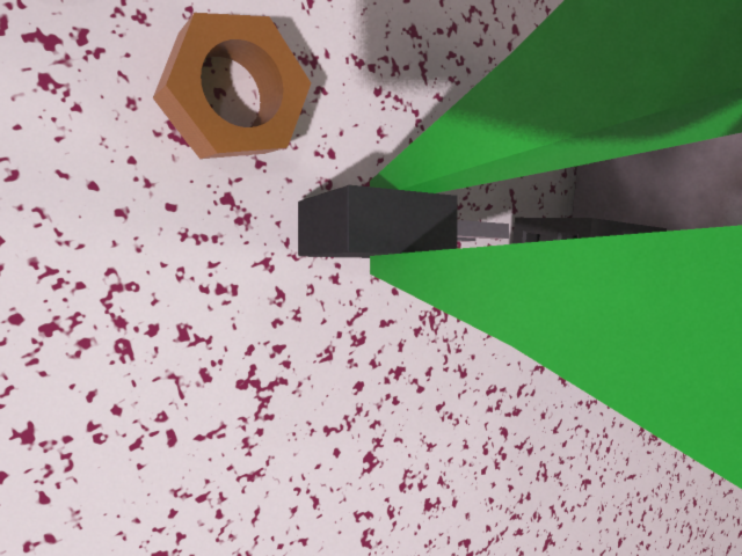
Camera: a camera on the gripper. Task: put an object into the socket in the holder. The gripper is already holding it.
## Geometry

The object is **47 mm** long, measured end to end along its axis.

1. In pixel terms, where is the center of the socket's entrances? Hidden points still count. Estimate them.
[548, 242]
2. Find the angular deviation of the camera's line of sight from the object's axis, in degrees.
48°
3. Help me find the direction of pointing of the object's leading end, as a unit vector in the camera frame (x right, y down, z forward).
[0.86, 0.00, 0.50]
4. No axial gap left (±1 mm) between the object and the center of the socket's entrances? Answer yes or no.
No
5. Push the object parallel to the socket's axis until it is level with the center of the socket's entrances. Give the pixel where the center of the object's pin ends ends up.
[536, 238]
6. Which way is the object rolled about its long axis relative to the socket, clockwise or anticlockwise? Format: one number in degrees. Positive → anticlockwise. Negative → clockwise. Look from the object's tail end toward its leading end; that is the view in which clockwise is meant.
6
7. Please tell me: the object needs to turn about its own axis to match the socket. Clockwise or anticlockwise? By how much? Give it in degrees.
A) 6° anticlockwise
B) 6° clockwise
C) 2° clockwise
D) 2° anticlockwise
B
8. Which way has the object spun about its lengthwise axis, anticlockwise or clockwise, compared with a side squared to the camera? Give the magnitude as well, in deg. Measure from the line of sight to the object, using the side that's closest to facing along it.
Anticlockwise, 6°
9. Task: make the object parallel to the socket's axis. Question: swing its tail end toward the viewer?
Yes
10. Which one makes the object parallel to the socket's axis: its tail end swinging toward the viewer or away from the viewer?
Toward
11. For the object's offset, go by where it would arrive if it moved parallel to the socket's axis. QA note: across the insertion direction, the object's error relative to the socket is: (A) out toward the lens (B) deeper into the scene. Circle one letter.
B
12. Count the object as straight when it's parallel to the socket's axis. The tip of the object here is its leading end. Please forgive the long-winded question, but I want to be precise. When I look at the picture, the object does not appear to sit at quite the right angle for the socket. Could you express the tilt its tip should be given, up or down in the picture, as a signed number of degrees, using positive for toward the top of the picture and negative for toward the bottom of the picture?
-2°
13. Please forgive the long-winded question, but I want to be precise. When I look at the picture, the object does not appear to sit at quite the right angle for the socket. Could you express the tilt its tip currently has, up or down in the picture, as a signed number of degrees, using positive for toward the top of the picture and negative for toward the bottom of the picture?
+2°
